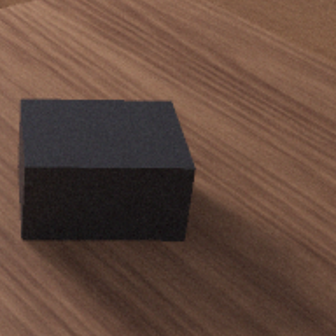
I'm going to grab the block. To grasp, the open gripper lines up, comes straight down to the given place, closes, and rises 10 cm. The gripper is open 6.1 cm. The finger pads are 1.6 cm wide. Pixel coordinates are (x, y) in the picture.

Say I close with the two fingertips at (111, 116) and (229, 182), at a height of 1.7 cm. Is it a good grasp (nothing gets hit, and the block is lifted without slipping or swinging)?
No
